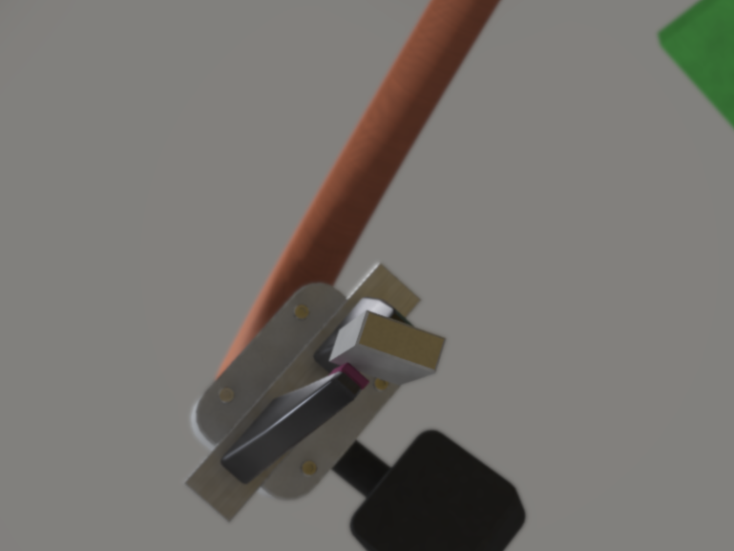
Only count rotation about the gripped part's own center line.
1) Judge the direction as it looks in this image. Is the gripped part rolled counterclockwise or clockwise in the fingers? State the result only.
Counterclockwise
